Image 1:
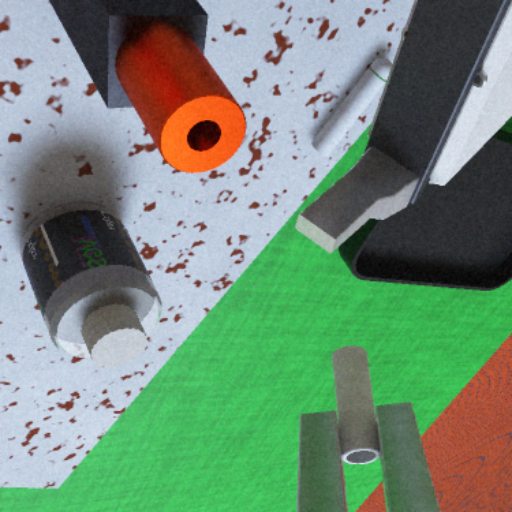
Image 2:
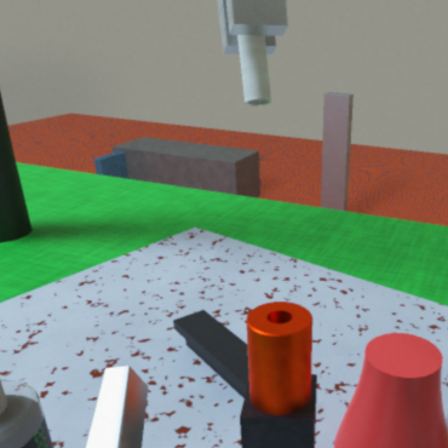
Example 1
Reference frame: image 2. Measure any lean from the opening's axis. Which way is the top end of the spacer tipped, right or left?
It's tipped left.
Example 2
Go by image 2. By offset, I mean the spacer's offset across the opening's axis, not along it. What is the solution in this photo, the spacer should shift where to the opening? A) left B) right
B
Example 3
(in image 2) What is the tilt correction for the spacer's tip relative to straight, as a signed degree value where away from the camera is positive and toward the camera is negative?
+22.3°
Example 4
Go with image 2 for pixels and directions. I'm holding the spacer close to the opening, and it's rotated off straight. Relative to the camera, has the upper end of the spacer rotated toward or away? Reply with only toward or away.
away
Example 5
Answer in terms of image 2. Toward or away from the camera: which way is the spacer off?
Toward the camera
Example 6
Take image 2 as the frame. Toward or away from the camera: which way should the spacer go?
Away from the camera
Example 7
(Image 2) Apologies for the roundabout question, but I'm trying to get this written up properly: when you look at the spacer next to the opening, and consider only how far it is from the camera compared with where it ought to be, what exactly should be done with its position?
Move it farther from the camera
